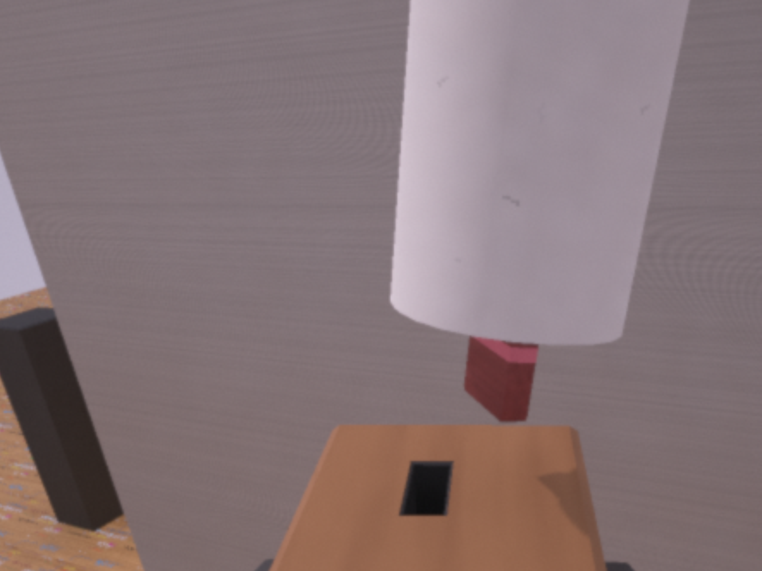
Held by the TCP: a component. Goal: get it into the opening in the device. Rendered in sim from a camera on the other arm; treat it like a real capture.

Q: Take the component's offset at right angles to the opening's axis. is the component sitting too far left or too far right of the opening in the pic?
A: too far right
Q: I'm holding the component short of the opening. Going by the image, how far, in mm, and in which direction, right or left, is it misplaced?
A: 9 mm, right
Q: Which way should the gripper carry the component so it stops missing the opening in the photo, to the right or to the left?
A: It should carry it to the left.
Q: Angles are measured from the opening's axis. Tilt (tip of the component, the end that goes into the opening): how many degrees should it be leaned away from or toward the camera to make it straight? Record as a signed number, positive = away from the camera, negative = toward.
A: 4.8°
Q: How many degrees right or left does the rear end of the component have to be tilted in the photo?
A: 7.3° left.
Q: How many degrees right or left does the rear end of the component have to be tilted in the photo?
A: 7.3° left.
